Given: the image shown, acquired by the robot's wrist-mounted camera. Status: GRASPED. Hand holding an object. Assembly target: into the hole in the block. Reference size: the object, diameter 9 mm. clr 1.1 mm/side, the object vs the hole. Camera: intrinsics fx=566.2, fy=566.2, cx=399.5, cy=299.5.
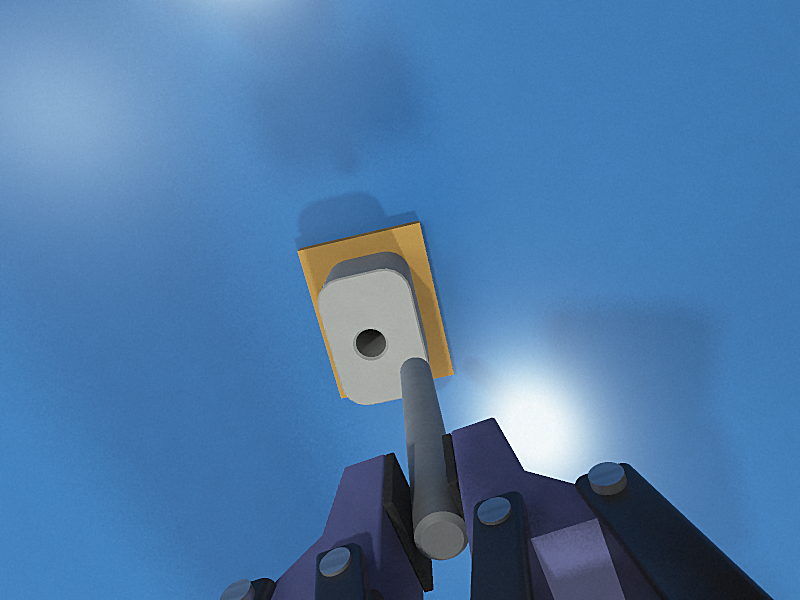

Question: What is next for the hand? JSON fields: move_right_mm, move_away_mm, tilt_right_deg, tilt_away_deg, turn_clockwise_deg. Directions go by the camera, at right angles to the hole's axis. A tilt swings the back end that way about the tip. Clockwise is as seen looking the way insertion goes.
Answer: {"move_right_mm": -14.9, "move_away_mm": 9.3, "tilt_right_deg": -2, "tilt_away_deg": 5, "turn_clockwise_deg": 0}

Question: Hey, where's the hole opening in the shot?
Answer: (370, 344)

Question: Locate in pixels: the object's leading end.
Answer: (415, 370)

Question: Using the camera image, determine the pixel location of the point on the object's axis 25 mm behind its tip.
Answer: (420, 405)

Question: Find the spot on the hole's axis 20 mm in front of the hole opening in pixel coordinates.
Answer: (367, 367)

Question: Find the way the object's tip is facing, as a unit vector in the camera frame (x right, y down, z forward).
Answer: [-0.03, -0.23, 0.97]

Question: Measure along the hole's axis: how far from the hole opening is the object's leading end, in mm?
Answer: 41 mm

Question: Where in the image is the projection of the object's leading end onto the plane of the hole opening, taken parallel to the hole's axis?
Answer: (413, 322)
